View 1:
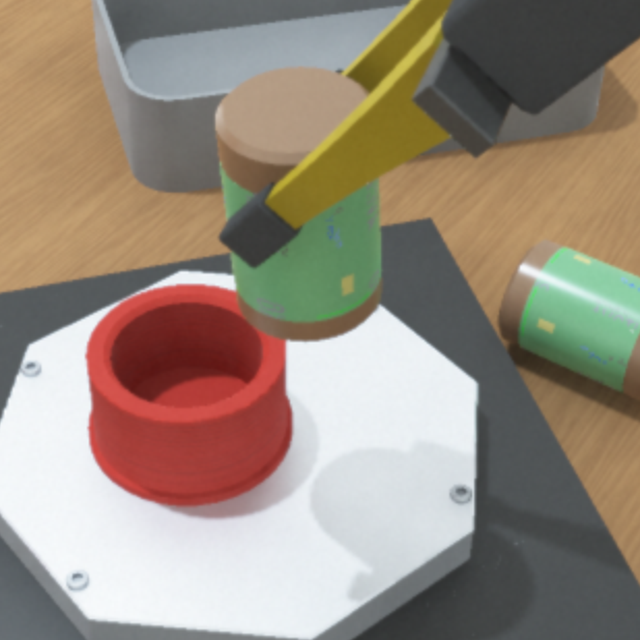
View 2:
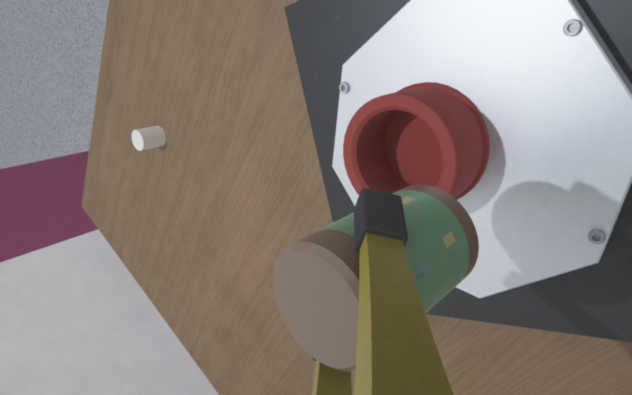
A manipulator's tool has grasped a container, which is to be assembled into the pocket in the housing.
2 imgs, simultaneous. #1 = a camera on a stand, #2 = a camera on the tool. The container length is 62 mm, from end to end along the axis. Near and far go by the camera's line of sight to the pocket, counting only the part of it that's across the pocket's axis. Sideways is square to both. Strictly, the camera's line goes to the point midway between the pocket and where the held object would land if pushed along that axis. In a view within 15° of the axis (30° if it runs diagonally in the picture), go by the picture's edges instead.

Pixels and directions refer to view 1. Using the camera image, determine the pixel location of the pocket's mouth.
(186, 348)
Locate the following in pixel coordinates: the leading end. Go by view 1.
(309, 296)
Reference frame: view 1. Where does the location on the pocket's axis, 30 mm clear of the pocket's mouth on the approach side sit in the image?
(182, 270)
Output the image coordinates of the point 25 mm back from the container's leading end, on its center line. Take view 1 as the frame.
(304, 225)
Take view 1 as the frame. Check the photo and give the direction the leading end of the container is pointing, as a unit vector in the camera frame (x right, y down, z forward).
[0.04, 0.73, 0.69]
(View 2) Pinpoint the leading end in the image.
(430, 234)
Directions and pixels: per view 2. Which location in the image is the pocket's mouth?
(394, 159)
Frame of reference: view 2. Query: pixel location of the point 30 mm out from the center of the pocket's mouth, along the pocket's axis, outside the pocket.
(357, 175)
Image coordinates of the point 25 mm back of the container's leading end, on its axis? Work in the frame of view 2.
(391, 259)
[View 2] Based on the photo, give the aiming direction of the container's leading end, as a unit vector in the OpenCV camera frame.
[0.68, -0.29, 0.67]
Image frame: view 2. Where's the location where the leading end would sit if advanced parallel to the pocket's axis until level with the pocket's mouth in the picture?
(465, 207)
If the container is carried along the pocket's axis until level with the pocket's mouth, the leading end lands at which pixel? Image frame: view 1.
(307, 384)
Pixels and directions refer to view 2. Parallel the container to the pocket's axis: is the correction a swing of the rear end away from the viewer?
no
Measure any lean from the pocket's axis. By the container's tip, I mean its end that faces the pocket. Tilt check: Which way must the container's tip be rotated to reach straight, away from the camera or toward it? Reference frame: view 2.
The tip must be rotated 4° away from the camera.
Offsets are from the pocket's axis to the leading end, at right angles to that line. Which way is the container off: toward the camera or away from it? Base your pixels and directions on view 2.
Toward the camera, 18.3 mm.
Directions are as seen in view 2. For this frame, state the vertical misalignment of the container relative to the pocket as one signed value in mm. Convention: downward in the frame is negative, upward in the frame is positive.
-33.8 mm
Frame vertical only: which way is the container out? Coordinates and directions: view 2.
Toward the bottom
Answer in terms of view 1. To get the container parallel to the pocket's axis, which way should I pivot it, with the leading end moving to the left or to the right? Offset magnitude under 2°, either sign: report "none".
left
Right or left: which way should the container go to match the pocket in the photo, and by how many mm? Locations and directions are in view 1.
Left, 34.9 mm
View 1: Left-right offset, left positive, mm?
-34.9 mm
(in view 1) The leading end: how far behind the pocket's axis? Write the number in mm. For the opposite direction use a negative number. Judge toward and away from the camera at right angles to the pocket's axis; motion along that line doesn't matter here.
-16.2
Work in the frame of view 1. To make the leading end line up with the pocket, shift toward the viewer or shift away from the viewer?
away
